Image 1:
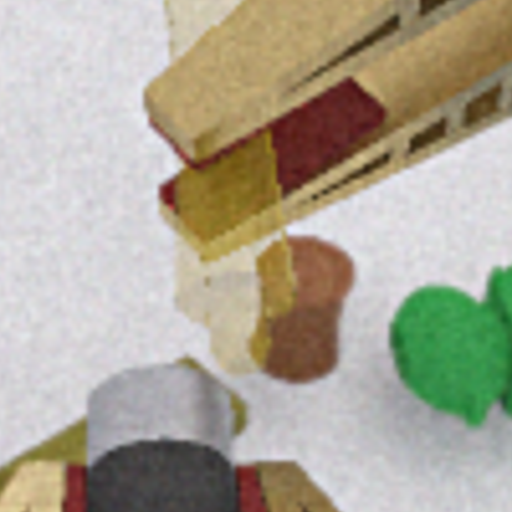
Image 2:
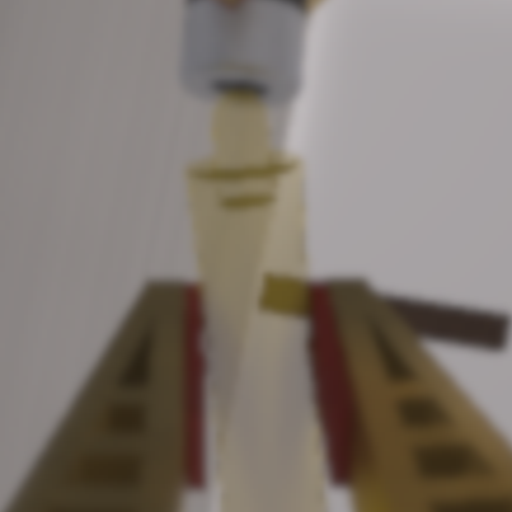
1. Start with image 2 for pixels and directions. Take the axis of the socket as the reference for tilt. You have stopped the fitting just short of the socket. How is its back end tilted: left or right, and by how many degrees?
Right, 10°

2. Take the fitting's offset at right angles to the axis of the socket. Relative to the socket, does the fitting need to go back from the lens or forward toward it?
Back from the lens, 6.6 mm.

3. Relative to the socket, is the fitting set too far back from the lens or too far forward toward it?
Too far forward toward the lens, 6.6 mm.
